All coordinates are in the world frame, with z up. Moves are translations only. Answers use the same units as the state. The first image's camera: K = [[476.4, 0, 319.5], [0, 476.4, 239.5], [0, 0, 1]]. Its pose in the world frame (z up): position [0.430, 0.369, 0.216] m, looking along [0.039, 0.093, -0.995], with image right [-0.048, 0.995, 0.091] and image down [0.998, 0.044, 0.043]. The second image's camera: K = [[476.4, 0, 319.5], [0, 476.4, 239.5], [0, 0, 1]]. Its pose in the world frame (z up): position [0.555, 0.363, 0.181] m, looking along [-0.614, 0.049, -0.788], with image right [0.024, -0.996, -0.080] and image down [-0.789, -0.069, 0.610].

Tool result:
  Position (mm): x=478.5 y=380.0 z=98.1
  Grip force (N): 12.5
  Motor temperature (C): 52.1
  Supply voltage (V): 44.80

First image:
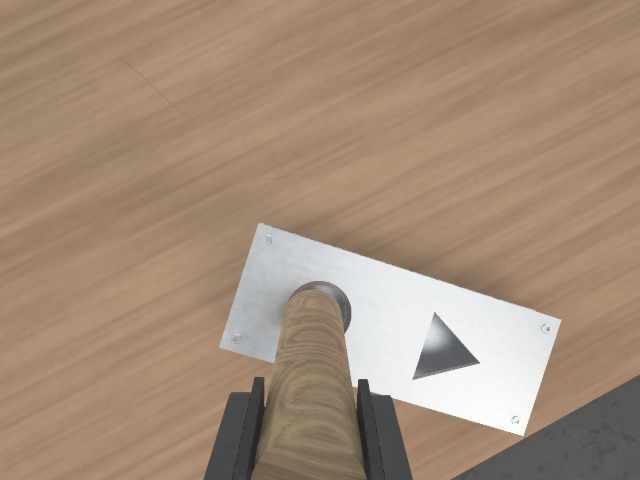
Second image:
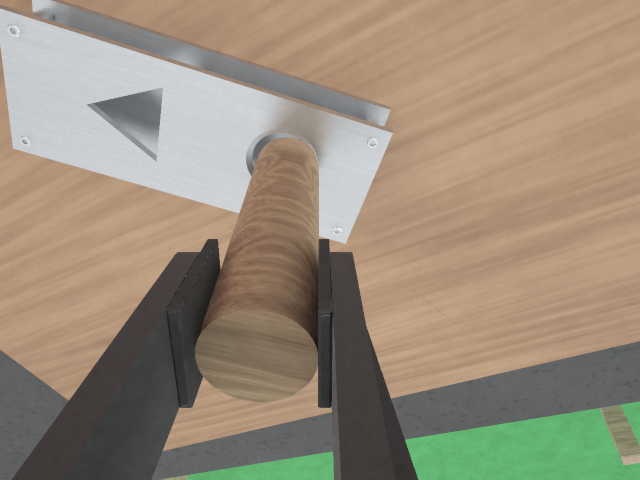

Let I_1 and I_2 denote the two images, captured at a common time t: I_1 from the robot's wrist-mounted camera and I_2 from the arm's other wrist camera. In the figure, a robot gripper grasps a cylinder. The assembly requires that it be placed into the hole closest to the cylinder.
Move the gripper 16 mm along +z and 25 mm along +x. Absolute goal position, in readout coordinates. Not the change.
x=503.5 y=380.0 z=114.1
